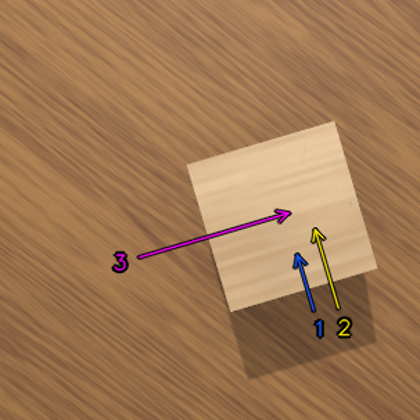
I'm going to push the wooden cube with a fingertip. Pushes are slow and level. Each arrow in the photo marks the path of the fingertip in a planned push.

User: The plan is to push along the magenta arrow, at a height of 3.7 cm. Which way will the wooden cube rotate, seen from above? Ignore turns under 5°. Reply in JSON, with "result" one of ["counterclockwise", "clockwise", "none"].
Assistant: {"result": "none"}
